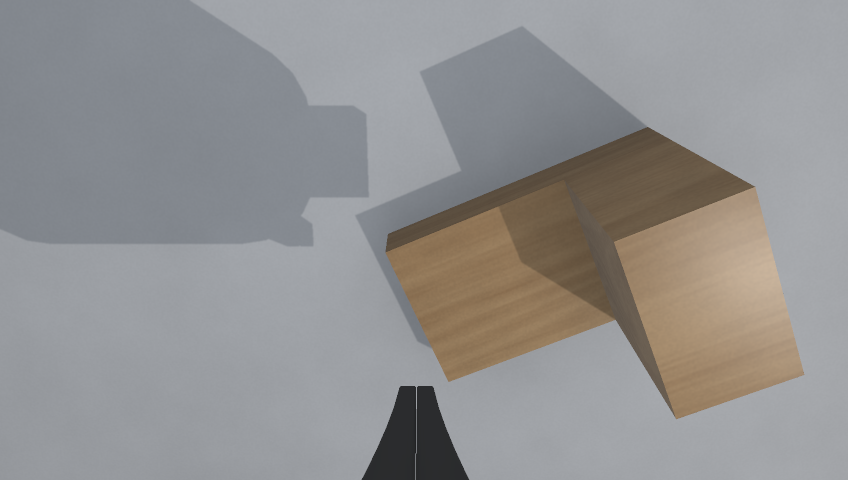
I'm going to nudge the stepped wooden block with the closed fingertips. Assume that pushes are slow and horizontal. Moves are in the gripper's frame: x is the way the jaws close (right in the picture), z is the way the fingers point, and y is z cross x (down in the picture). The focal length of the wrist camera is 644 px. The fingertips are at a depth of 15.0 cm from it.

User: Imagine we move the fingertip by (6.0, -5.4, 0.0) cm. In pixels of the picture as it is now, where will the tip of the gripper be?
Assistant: (710, 167)

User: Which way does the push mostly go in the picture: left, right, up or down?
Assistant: right

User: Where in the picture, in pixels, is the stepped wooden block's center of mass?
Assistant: (604, 262)

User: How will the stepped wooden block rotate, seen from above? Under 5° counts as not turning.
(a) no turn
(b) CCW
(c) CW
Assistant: c
